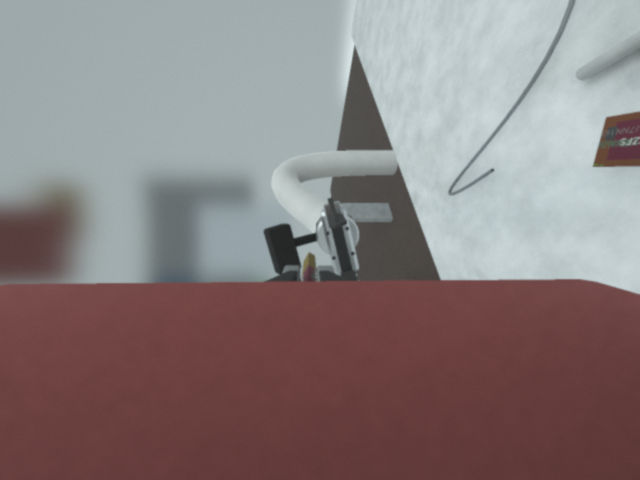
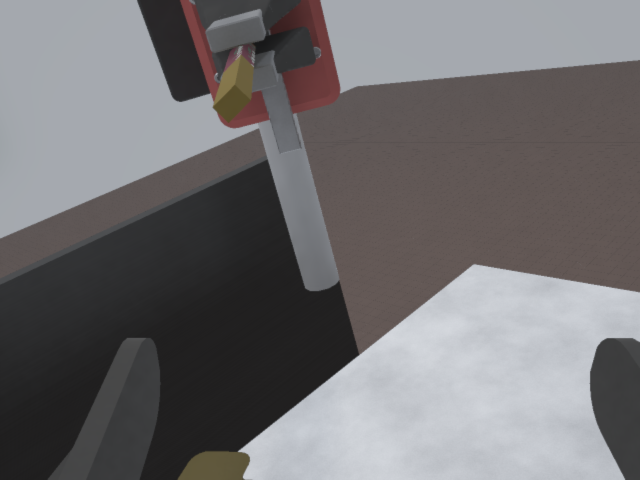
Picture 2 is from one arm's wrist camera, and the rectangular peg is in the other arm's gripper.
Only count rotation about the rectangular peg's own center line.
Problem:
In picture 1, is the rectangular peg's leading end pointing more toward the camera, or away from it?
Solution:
away
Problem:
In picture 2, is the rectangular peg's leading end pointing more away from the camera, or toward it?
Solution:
toward
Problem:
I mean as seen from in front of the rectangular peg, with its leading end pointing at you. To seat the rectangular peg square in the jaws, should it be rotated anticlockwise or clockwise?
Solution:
clockwise
